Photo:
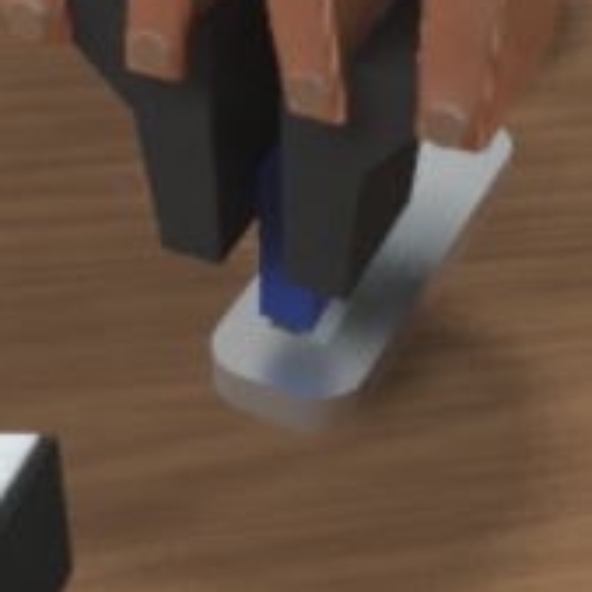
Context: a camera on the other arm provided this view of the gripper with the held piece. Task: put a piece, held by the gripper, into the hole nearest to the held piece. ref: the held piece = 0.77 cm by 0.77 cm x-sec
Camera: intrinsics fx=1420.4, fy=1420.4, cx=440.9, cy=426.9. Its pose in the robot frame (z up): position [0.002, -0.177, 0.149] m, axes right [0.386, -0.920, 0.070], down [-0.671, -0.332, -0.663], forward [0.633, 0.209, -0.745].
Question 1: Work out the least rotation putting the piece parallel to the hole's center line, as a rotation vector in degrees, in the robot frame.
[-2, 3, 0]
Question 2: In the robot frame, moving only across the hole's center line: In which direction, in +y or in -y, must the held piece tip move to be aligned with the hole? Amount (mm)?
+y, 0.1 mm
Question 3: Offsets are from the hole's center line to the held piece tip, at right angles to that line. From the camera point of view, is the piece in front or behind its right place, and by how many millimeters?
In front, 3.7 mm
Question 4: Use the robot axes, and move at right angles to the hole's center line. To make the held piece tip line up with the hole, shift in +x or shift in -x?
+x
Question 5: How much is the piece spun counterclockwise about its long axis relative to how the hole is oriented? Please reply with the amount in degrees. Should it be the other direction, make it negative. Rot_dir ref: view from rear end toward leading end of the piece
3
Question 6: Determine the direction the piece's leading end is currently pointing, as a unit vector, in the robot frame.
[0.05, 0.04, -1.00]
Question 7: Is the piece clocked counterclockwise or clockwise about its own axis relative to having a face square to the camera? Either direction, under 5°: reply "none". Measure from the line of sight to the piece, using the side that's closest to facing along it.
Clockwise
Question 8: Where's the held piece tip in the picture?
(297, 305)
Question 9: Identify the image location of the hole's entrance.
(309, 315)
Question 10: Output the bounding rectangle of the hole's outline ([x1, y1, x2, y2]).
[267, 287, 350, 345]
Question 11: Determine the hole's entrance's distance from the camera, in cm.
20.4 cm
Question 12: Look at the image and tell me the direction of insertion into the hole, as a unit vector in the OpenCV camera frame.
[-0.07, 0.66, 0.75]
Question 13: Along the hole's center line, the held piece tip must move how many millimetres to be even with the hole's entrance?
5.6 mm
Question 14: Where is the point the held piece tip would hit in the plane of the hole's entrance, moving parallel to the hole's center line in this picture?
(297, 333)
